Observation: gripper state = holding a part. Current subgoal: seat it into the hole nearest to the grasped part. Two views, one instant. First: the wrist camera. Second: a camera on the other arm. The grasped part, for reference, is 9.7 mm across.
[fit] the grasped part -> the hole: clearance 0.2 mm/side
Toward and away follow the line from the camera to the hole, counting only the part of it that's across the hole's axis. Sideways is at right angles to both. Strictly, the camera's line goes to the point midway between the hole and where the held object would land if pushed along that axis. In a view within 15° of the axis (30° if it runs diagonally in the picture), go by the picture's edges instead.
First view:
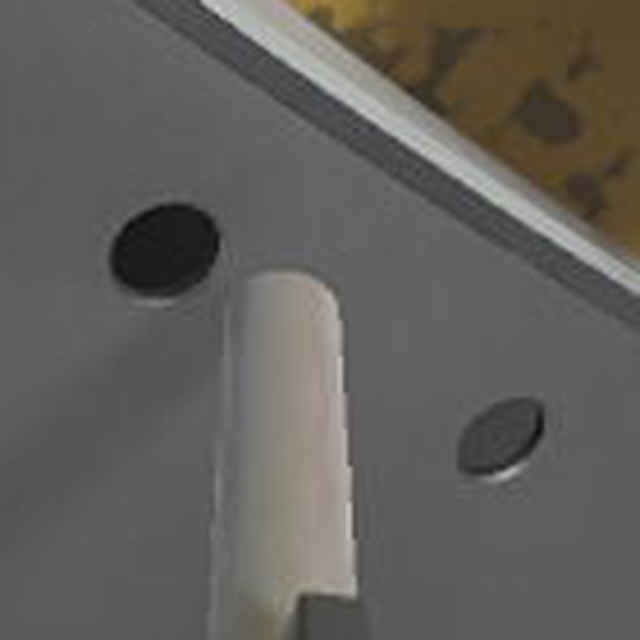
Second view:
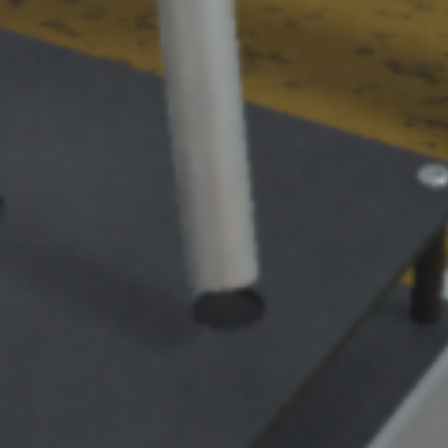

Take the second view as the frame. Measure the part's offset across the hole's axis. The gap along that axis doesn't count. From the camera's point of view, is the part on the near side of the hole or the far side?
The near side.
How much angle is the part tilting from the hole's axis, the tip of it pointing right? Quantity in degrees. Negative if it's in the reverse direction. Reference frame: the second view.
+3
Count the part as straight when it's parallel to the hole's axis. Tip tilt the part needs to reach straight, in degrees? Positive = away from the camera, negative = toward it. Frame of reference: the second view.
+21°
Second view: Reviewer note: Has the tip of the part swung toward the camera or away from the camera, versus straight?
The tip has swung 21° toward the camera.
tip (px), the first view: (281,317)
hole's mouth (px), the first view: (167,255)
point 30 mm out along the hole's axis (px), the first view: (295,443)
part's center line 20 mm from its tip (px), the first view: (282,455)
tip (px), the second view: (222,278)
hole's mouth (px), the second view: (227,304)
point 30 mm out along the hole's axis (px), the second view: (219,138)
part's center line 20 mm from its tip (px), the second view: (208,139)
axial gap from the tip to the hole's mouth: 10.9 mm
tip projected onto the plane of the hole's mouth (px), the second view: (225,335)
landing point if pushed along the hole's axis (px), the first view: (236,256)
